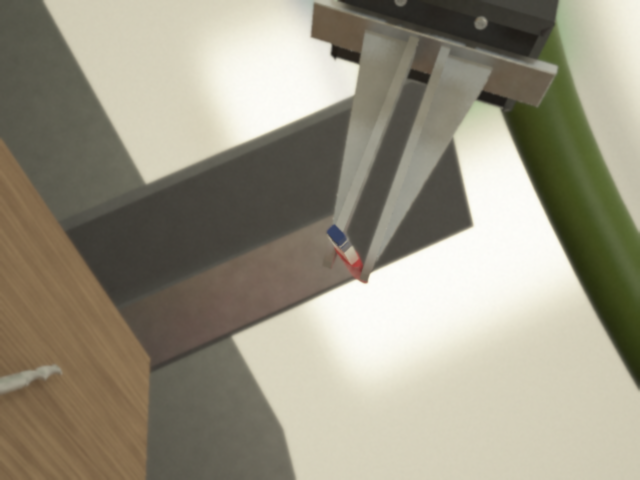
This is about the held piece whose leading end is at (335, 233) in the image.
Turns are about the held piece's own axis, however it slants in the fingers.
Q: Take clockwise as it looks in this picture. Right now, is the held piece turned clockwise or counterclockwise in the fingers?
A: Clockwise
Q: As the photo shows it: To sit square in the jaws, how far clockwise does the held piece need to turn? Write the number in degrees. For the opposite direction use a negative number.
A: -28
